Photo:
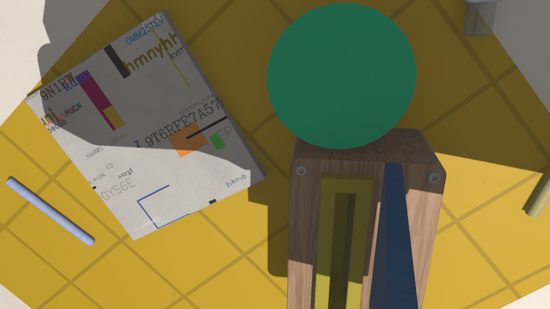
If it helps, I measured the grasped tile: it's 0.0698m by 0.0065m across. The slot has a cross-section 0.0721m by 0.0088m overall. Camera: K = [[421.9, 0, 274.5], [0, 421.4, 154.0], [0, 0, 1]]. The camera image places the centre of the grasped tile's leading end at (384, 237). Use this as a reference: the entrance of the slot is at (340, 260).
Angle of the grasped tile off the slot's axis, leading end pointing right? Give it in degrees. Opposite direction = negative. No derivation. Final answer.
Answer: 6
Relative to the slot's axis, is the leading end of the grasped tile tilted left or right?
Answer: Right
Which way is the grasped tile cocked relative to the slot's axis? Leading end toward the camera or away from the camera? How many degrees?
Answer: Away, 4°
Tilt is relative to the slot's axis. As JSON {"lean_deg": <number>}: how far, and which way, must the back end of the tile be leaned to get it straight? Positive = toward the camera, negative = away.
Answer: {"lean_deg": -4}
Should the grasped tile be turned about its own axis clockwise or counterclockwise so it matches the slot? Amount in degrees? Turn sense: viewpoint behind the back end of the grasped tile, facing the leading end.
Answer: 0°
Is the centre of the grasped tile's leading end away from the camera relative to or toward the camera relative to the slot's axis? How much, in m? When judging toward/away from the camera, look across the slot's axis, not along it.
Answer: Toward, 0.0176 m
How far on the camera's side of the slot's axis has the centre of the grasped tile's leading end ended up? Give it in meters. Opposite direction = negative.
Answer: 0.0176
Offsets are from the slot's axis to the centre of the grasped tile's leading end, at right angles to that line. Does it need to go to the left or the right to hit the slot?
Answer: left
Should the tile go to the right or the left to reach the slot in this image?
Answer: The left
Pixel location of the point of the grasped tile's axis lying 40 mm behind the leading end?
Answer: (384, 297)
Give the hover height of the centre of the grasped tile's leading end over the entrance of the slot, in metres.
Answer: 0.0100 m
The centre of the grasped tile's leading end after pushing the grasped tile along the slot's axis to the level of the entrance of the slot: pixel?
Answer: (381, 224)
